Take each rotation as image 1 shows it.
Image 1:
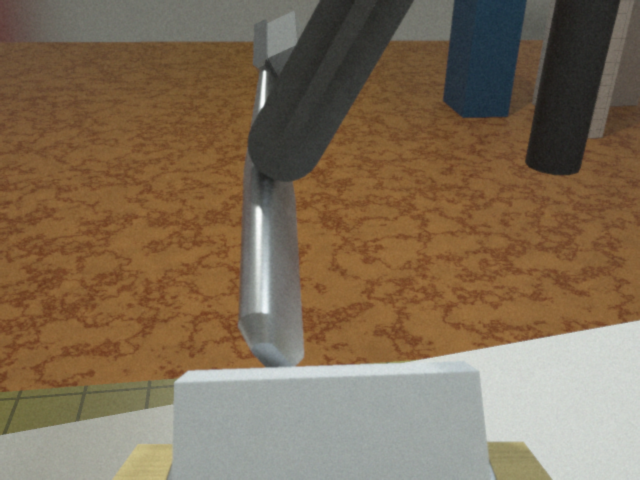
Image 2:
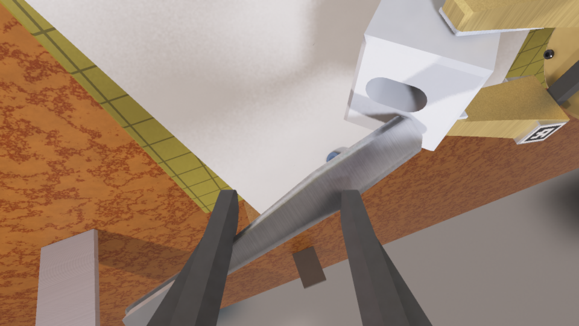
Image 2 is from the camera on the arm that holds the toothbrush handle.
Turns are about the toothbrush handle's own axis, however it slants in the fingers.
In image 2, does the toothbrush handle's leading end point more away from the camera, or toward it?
away
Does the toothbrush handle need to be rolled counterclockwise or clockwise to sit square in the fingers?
clockwise
